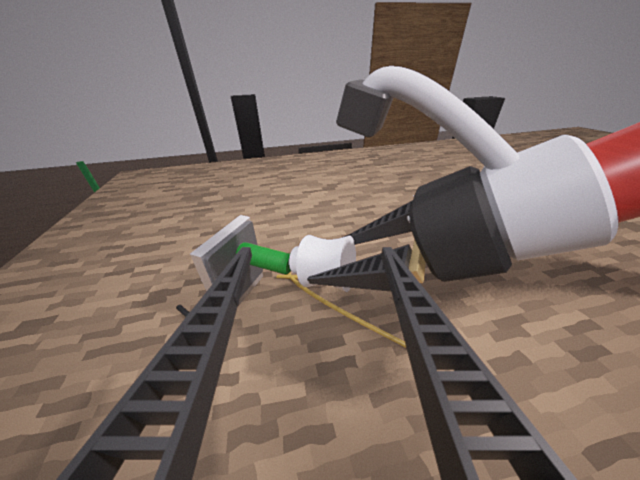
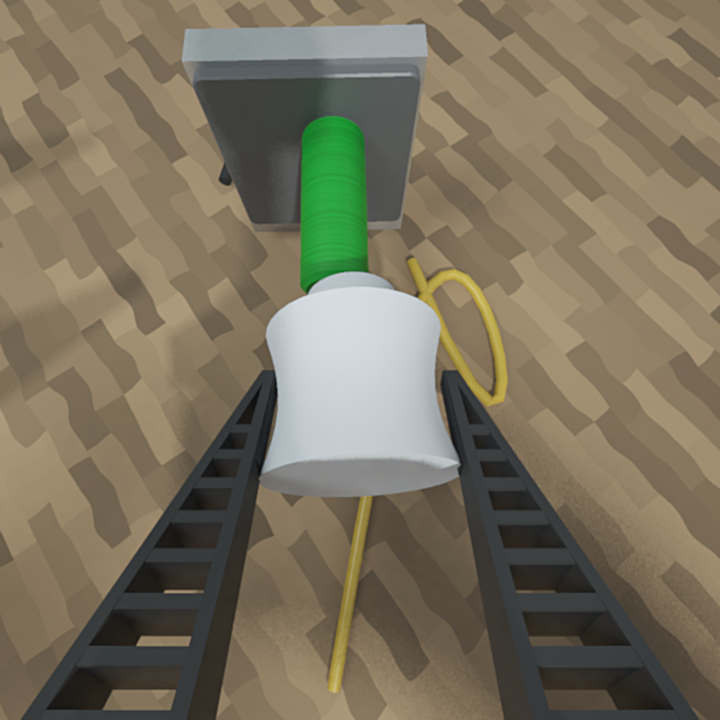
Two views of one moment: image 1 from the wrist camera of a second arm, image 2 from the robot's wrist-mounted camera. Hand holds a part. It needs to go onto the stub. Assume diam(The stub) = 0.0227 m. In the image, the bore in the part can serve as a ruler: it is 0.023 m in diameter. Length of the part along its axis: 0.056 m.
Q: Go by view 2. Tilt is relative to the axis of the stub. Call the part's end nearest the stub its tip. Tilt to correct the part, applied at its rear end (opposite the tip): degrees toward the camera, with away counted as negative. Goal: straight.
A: -11°
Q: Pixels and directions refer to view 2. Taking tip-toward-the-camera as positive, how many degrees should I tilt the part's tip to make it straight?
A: 11 degrees
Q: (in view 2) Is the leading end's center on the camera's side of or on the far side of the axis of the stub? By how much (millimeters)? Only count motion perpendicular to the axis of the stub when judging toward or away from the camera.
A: Camera's side, 3 mm
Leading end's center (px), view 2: [351, 299]
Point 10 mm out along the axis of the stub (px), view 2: [335, 319]
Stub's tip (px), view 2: [334, 291]
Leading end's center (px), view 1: [296, 260]
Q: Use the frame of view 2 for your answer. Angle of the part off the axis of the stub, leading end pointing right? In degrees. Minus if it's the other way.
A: -1
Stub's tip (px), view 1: [290, 264]
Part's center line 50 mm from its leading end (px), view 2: [360, 455]
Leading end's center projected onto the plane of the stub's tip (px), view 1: [292, 259]
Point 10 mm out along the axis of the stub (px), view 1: [299, 267]
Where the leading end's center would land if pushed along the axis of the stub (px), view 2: [351, 286]
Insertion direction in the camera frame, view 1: [-0.92, -0.21, 0.33]
